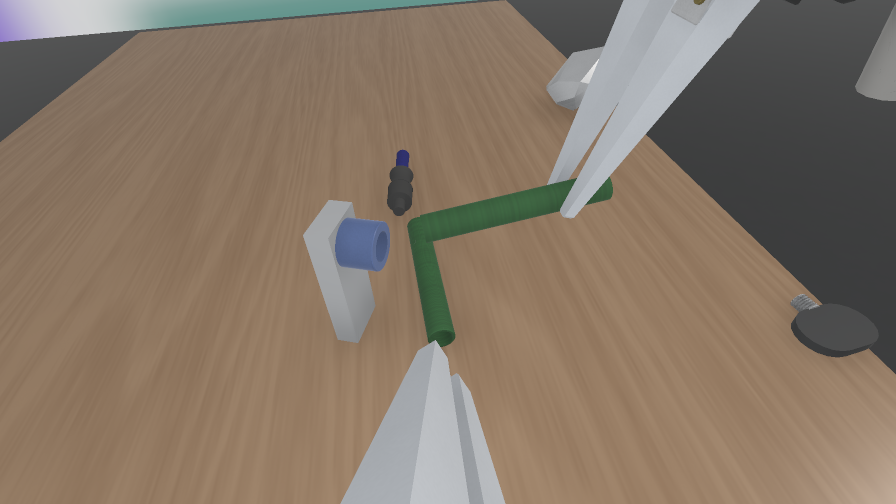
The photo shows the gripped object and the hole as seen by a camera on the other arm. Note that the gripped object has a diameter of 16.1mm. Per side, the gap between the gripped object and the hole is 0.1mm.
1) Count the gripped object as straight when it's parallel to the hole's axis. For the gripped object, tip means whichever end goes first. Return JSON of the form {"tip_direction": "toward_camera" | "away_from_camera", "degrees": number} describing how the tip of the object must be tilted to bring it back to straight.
{"tip_direction": "away_from_camera", "degrees": 13.4}
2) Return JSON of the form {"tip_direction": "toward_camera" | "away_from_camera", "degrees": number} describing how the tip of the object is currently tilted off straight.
{"tip_direction": "toward_camera", "degrees": 13.4}
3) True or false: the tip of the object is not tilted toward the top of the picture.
True
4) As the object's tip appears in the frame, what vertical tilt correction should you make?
Tip tilted up
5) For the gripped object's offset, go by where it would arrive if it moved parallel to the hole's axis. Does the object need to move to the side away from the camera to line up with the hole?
No
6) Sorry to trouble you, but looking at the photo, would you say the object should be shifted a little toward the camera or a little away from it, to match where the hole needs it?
toward
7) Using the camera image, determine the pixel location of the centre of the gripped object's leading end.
(423, 229)
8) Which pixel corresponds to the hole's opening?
(381, 246)
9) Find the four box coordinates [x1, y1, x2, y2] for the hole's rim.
[375, 230, 387, 262]
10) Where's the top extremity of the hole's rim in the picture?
(383, 230)
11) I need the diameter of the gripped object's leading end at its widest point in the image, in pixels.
29
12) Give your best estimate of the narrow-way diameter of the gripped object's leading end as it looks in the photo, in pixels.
1
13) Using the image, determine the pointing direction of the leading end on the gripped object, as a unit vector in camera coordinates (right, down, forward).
[-0.97, 0.23, -0.02]
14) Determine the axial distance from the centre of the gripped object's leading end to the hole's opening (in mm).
14
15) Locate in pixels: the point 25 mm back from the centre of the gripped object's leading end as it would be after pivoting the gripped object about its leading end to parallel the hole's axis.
(467, 234)
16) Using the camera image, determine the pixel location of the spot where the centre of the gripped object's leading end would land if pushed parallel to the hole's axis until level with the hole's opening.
(399, 226)
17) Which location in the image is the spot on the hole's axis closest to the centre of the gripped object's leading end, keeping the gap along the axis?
(407, 249)
